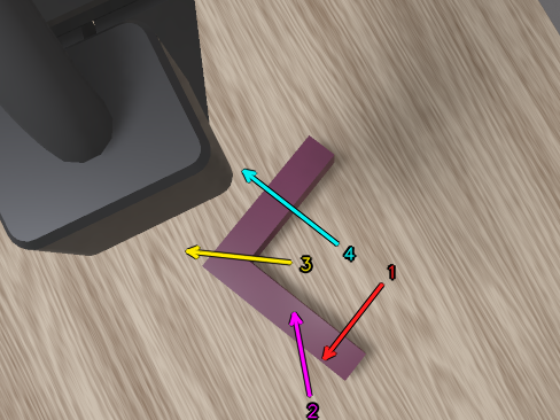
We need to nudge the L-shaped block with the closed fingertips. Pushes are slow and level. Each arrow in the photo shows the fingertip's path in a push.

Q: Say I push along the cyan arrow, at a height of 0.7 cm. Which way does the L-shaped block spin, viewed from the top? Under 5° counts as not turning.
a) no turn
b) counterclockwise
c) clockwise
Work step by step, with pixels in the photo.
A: The push goes from [337, 243] to [244, 171].
In the photo, it goes mostly left.
The center of mass is at [283, 261].
The push's line passes above the center of mass.
Pushing left, above the center of mass, turns it counterclockwise.
Answer: b
